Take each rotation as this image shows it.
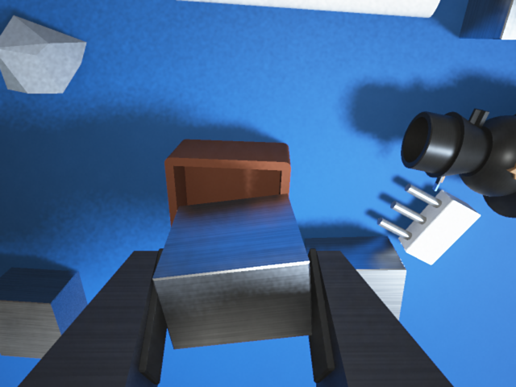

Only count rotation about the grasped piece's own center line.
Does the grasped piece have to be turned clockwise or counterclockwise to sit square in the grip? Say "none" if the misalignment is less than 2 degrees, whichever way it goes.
Clockwise
